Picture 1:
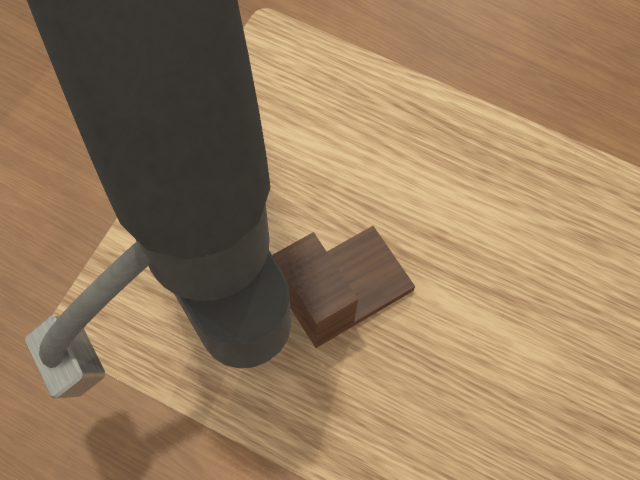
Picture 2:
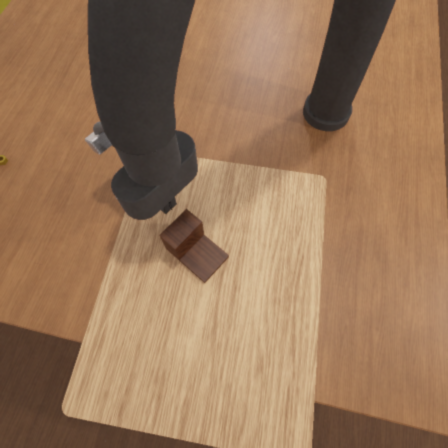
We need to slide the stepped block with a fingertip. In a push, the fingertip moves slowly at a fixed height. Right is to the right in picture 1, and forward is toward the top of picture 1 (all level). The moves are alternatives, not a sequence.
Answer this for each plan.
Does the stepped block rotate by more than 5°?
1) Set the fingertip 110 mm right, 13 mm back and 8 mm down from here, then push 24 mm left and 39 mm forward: Yes.
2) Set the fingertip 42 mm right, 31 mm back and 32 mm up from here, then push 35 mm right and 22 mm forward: Yes.
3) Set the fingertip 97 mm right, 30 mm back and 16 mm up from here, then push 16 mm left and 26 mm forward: No.
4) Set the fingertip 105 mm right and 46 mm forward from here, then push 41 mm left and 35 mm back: No.
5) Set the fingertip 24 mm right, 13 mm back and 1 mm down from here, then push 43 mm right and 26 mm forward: No.
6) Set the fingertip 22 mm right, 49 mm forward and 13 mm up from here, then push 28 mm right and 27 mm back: Yes.
